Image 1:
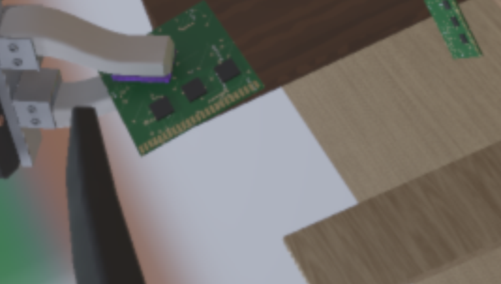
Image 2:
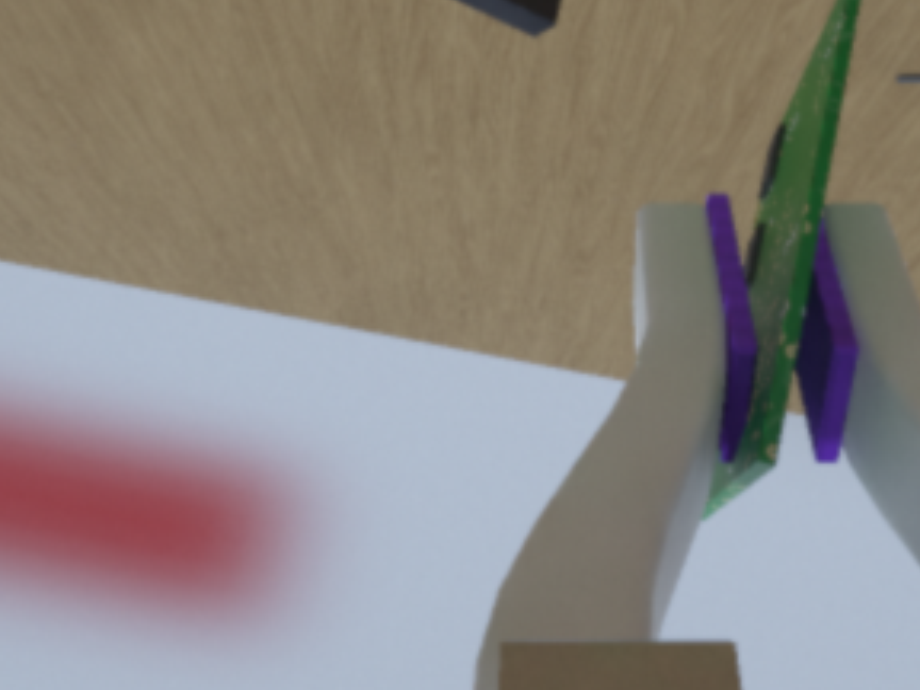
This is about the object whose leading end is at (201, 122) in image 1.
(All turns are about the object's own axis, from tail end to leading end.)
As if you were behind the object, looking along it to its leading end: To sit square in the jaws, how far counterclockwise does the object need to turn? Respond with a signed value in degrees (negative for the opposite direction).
16.0

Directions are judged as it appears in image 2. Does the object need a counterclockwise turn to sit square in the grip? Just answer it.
yes

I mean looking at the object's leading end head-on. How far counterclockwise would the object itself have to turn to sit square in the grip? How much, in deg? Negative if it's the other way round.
-16.0
